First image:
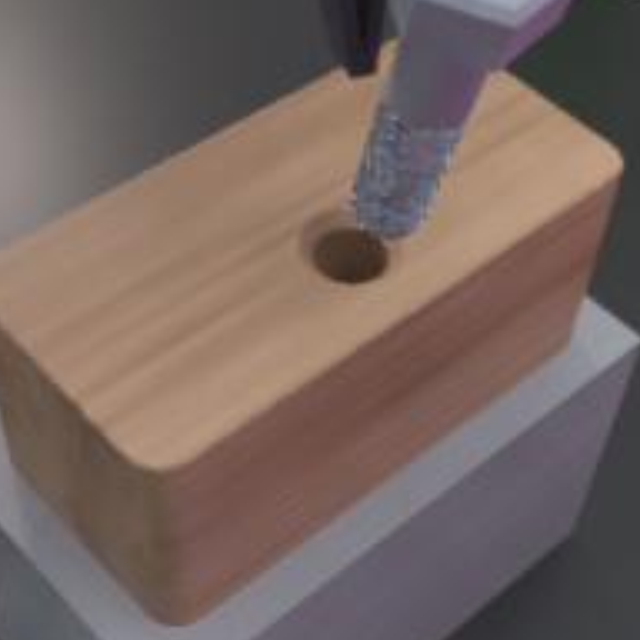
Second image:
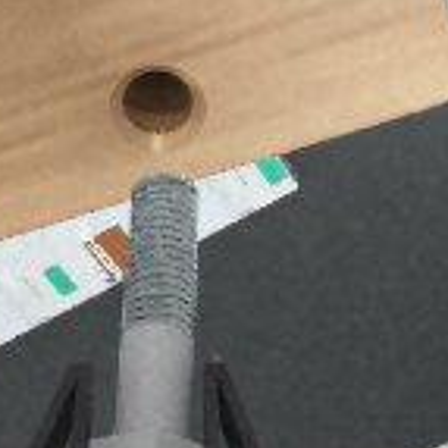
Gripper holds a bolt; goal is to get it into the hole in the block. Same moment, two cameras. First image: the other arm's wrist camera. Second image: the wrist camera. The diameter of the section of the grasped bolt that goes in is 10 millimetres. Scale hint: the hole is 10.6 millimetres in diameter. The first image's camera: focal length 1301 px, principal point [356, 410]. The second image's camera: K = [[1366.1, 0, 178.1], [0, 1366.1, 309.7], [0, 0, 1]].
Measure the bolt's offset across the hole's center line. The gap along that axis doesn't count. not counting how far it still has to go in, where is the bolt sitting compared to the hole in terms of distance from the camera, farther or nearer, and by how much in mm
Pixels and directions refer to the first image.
nearer, 5.2 mm
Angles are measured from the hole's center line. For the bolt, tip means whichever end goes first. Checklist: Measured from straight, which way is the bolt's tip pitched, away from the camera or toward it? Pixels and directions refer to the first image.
The tip is pitched 18° away from the camera.
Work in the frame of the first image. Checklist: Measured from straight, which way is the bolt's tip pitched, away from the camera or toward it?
The tip is pitched 18° away from the camera.
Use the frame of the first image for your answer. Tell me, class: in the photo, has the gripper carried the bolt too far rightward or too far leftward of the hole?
It has carried it too far rightward.
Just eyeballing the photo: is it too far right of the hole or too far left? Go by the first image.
It's too far right.
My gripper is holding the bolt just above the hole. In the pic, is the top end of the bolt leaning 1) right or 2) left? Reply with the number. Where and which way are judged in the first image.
1
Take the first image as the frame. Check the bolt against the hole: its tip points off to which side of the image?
Left
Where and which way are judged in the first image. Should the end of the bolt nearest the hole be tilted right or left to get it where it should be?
right
